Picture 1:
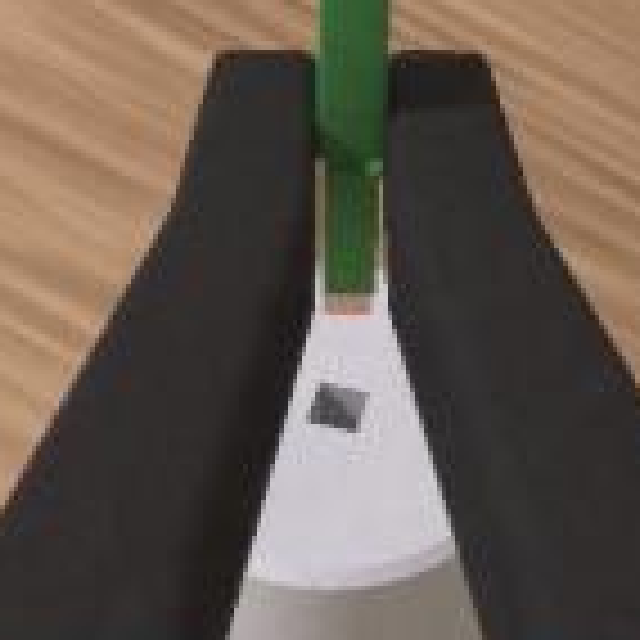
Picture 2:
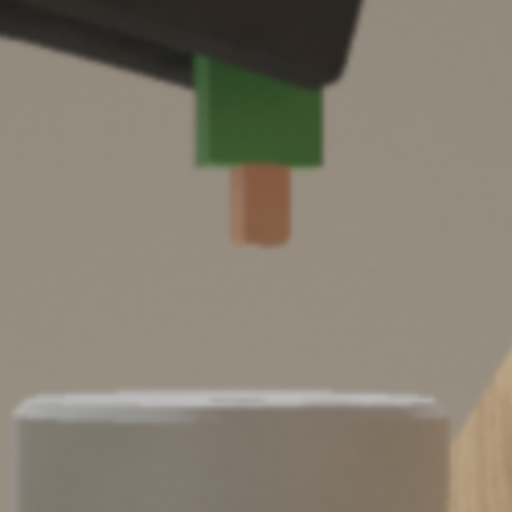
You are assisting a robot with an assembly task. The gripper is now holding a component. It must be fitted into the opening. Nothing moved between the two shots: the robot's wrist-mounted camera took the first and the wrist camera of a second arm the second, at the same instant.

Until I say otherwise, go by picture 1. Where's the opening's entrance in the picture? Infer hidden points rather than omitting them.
(338, 407)

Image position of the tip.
(347, 300)

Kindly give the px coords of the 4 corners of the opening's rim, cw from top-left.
(320, 381), (370, 393), (356, 432), (305, 421)

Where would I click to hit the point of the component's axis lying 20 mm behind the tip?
(350, 149)

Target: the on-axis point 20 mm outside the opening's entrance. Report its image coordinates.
(340, 273)

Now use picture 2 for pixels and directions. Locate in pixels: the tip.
(259, 245)

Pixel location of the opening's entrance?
(236, 398)

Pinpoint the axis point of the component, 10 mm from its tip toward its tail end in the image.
(259, 136)

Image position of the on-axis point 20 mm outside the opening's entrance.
(236, 179)

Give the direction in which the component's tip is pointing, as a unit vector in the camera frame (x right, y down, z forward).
[0.00, 0.99, 0.16]

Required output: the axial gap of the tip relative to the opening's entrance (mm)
13.9

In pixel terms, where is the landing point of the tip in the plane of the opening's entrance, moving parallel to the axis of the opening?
(259, 398)

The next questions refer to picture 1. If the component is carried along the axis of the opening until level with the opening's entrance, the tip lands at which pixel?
(345, 391)

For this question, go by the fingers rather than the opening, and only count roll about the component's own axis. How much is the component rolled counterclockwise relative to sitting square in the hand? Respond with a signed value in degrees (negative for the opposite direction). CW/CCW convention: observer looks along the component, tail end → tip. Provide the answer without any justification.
0

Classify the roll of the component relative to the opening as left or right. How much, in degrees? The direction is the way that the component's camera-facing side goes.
16 degrees right

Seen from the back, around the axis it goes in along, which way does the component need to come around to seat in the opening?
Clockwise

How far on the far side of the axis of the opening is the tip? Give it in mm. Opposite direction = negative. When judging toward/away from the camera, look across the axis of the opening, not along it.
2.0

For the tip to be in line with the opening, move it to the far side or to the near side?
near side

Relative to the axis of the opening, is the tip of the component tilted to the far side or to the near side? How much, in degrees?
0 degrees

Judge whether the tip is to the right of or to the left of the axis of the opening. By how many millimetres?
0.7 mm right

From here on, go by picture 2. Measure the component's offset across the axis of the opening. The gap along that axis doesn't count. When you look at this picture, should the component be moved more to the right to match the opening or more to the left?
left

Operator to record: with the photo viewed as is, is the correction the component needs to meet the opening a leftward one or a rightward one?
Leftward
